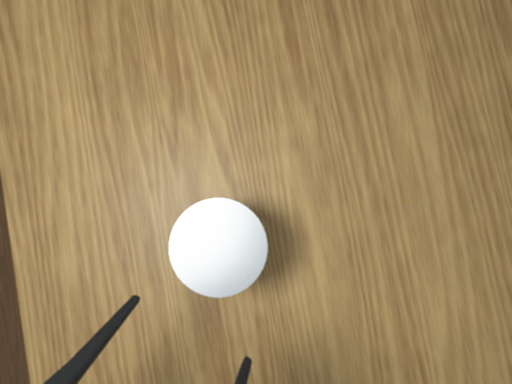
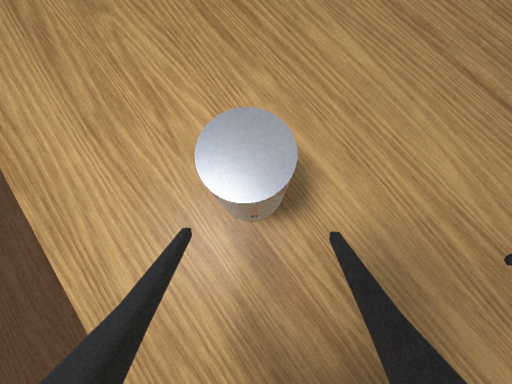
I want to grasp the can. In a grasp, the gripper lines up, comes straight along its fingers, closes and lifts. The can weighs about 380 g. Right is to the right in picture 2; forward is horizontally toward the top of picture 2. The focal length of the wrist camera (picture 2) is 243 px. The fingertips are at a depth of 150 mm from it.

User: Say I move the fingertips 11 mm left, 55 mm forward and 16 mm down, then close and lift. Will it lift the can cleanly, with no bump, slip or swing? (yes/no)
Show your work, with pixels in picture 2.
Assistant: Open fingertips: [187, 158] and [302, 160]
Their height above the table: 105 mm
Way in: clear.
The fingers overlap it by 10 mm from their tips.
Width at the pads: 73 mm
Once gripped, the pads press on it head-on.
Weight: about 380 g
Center of mass: [249, 175]
The pads can hold that.
Answer: yes

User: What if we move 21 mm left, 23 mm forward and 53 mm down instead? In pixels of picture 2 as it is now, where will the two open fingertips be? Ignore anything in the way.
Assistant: [186, 209] and [285, 212]

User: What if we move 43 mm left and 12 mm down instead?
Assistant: [133, 234] and [260, 237]

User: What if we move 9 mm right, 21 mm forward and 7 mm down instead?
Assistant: [210, 201] and [337, 204]

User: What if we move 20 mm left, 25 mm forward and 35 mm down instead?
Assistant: [180, 203] and [288, 206]
